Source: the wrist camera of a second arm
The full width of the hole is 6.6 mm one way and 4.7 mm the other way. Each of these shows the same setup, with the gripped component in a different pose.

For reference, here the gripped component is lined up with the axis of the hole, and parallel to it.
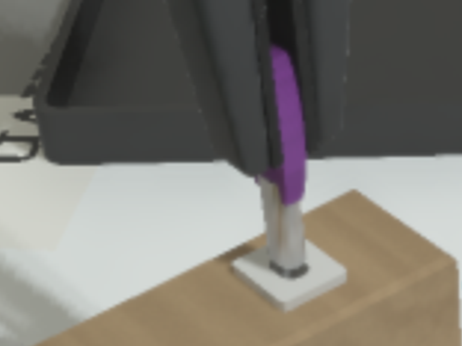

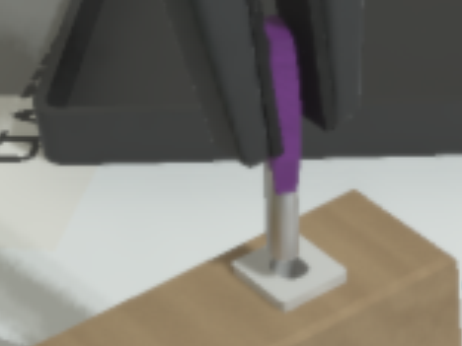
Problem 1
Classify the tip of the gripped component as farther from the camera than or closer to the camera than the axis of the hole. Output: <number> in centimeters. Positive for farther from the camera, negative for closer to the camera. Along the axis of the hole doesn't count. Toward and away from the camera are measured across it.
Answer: -0.1
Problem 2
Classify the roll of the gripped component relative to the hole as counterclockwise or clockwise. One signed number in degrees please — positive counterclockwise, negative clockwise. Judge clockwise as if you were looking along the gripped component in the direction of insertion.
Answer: -21
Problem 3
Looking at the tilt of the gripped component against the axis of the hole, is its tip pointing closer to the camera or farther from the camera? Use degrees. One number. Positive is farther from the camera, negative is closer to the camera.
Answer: -3
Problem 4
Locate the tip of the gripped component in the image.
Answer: [283, 249]
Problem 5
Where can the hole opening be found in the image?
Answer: [288, 266]
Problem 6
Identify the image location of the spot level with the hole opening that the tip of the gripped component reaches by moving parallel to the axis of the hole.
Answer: [285, 271]
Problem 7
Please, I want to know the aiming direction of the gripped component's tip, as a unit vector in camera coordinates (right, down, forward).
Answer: [0.03, 0.77, 0.63]
